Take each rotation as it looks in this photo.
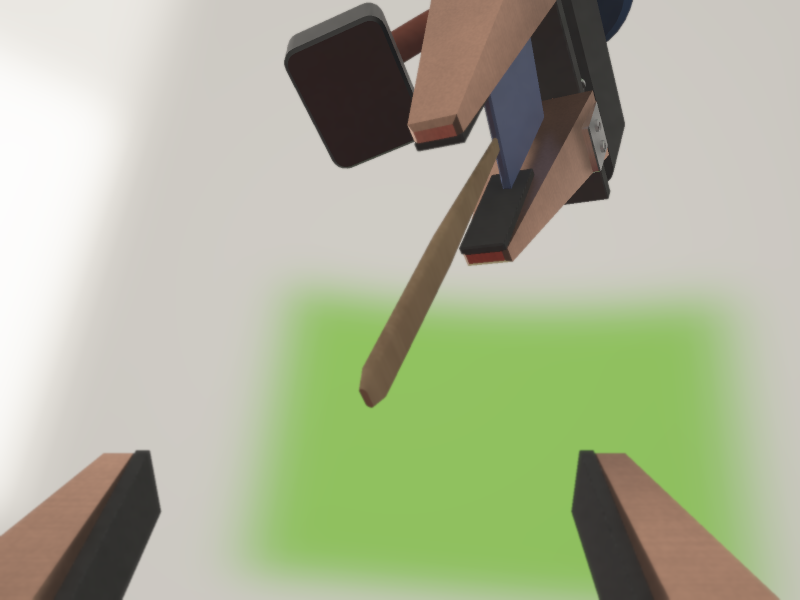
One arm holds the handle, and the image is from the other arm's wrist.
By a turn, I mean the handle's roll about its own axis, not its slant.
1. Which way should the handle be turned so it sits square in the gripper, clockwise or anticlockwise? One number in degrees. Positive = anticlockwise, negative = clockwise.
7
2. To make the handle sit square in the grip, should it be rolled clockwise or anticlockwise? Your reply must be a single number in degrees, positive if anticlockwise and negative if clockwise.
7
